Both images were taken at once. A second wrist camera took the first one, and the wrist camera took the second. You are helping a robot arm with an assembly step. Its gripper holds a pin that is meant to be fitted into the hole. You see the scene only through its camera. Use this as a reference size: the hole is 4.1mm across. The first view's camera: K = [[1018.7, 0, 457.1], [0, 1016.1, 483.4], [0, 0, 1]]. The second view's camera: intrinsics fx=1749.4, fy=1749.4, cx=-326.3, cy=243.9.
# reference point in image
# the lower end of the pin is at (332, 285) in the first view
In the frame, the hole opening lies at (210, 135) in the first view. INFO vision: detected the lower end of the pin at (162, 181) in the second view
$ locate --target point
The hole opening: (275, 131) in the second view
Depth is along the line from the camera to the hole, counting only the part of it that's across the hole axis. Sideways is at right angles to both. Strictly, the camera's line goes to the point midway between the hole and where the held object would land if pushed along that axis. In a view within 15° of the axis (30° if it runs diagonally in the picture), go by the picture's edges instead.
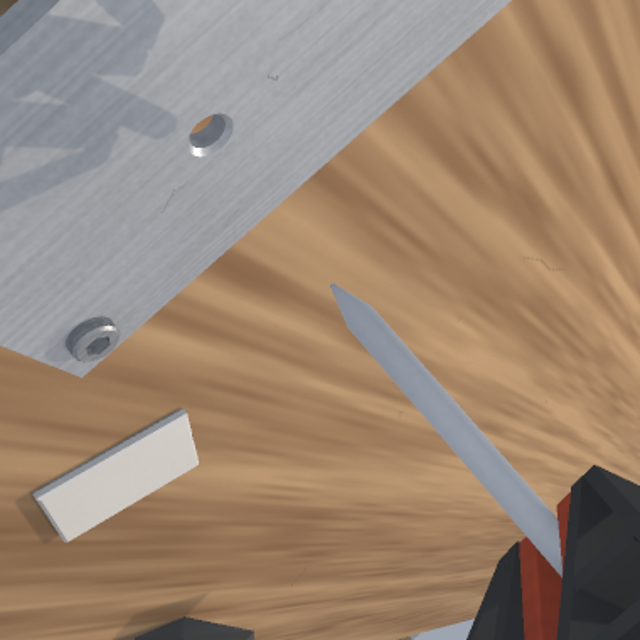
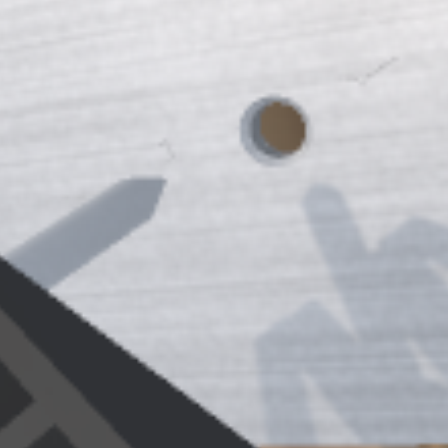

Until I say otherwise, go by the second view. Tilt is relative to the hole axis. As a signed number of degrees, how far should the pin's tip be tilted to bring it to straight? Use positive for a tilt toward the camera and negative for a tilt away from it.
-3°

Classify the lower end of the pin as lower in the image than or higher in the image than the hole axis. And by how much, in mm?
Higher, 0.6 mm

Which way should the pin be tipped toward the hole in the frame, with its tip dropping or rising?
dropping
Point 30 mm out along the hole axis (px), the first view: (392, 360)
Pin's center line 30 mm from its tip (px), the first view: (537, 521)
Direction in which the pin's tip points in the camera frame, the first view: [-0.62, -0.73, 0.30]
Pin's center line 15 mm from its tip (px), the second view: (53, 254)
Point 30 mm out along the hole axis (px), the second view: (98, 226)
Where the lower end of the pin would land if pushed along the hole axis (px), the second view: (273, 123)
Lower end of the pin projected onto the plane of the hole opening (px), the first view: (213, 138)

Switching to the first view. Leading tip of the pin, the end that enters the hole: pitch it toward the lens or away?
Toward the lens

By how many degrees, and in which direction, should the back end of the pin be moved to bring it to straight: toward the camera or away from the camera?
4°, away from the camera
